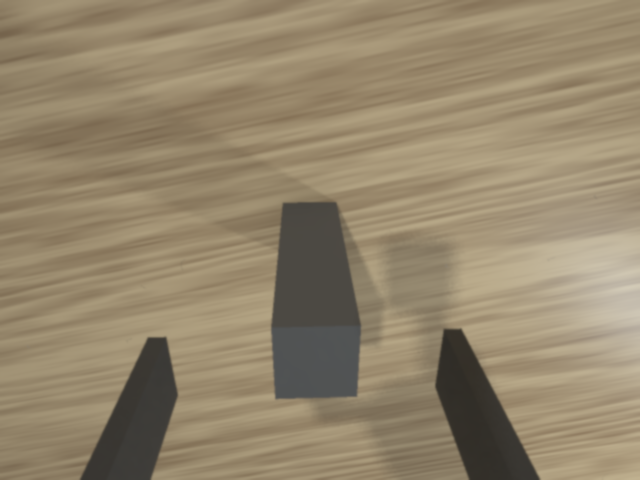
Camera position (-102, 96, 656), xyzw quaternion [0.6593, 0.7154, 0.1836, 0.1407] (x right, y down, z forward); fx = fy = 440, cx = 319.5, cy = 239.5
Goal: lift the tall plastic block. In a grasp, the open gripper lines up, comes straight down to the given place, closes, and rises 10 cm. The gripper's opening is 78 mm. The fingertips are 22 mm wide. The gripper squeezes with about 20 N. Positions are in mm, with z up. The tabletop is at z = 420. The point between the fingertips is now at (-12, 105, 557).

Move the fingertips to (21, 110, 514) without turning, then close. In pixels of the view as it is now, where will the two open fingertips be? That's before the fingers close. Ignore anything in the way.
(217, 354) and (406, 349)

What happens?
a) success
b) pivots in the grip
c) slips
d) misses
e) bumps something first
a
